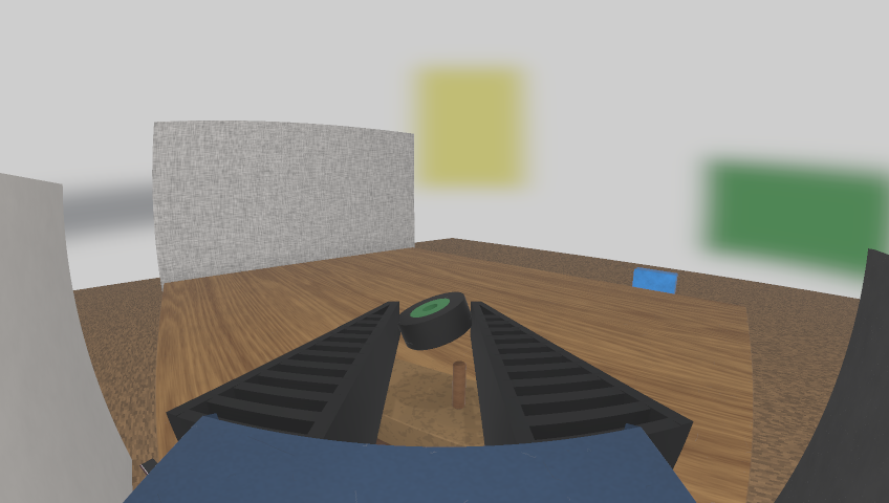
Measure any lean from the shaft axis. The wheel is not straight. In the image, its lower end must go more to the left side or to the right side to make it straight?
left
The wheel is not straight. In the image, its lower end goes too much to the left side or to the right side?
right
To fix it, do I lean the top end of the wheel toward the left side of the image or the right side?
Right side
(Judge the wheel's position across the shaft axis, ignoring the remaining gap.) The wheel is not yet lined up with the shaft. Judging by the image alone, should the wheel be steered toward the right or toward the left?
Toward the right
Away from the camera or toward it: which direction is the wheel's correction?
Toward the camera.
